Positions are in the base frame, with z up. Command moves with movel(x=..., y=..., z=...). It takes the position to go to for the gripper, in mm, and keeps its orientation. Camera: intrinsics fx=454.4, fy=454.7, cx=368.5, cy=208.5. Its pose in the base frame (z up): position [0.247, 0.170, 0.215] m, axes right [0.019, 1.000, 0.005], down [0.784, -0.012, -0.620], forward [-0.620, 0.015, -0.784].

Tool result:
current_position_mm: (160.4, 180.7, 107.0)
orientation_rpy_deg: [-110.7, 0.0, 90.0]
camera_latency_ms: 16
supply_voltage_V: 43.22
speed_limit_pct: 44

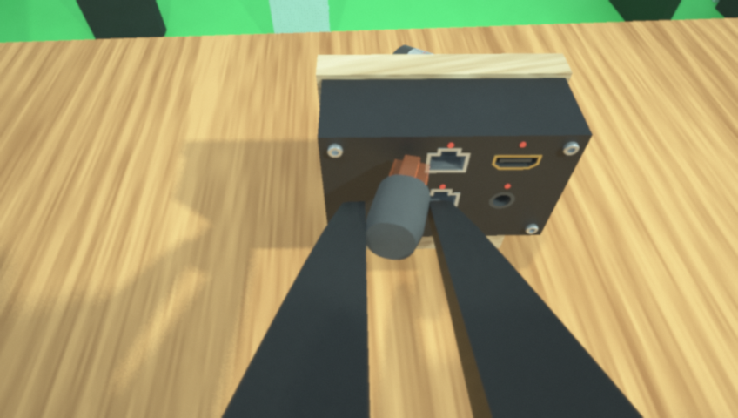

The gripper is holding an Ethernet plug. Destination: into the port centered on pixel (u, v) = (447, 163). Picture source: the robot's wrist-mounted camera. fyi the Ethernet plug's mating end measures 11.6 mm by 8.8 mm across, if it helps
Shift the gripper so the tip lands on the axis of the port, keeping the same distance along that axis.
movel(x=160.4, y=193.7, z=104.3)
